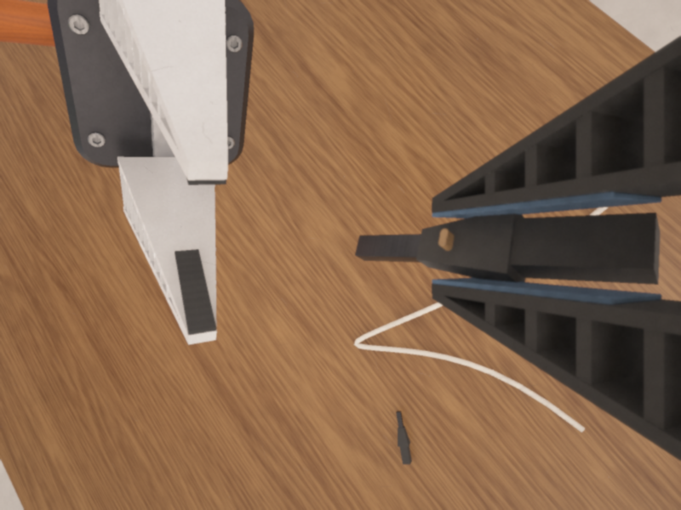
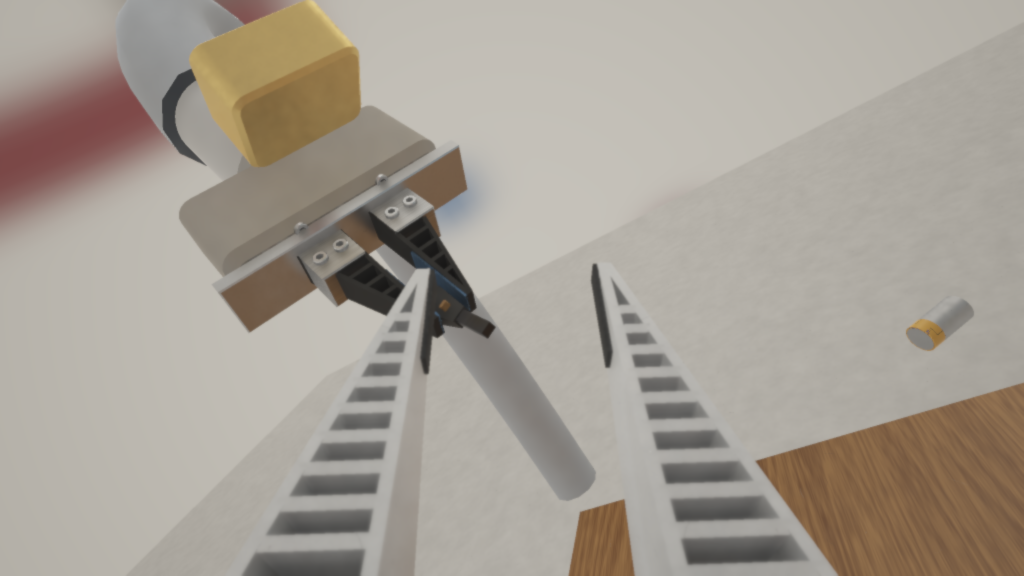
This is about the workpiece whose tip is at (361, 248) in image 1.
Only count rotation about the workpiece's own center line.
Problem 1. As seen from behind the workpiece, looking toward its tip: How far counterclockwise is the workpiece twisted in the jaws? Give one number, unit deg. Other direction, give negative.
-20
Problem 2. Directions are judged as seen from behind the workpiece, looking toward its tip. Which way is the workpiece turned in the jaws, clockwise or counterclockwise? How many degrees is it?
20° clockwise
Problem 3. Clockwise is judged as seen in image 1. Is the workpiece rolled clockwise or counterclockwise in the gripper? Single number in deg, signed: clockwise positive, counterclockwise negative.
20
